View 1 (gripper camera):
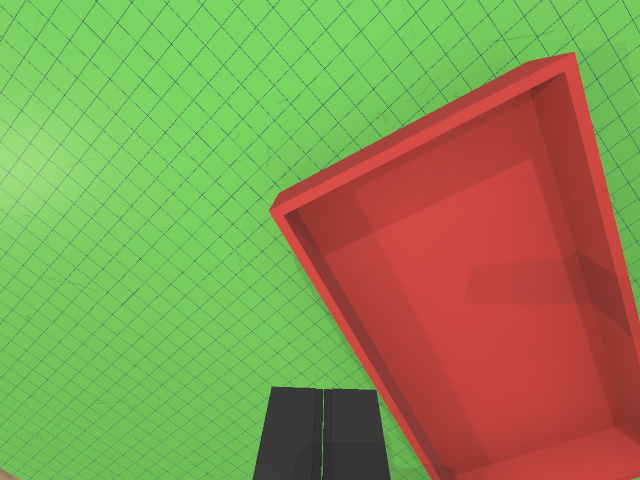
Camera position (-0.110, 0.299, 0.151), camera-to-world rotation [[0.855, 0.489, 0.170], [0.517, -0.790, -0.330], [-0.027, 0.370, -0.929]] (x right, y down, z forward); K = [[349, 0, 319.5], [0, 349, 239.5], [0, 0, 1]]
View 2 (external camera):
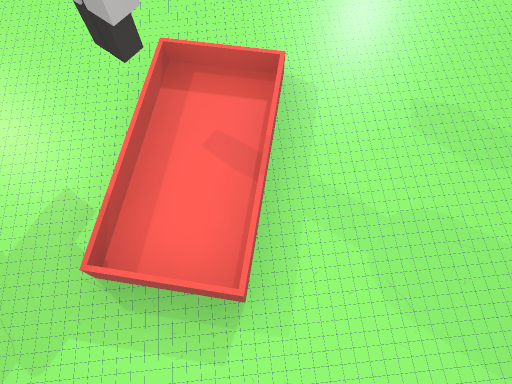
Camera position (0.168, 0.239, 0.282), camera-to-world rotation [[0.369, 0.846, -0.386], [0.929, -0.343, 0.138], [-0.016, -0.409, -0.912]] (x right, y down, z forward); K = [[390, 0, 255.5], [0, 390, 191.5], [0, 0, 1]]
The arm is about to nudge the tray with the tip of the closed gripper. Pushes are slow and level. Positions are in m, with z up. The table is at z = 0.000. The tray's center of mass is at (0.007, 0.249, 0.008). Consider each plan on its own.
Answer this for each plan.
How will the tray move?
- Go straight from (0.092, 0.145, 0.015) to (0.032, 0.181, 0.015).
It slides, and turns clockwise by about 15° (seen from above).
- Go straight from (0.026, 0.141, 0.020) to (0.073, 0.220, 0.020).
It slides, and turns counterclockwise by about 35° (seen from above).
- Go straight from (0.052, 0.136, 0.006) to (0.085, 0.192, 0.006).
It slides, and turns counterclockwise by about 25° (seen from above).
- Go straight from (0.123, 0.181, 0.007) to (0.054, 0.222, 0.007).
It slides along with almost no turn.
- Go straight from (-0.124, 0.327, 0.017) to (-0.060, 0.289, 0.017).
It slides along with almost no turn.
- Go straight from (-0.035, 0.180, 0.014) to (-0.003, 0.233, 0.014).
It slides along with almost no turn.
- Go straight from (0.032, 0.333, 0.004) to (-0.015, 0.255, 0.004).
It slides, and turns counterclockwise by about 30° (seen from above).
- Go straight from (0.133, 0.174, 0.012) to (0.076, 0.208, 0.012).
It slides along with almost no turn.
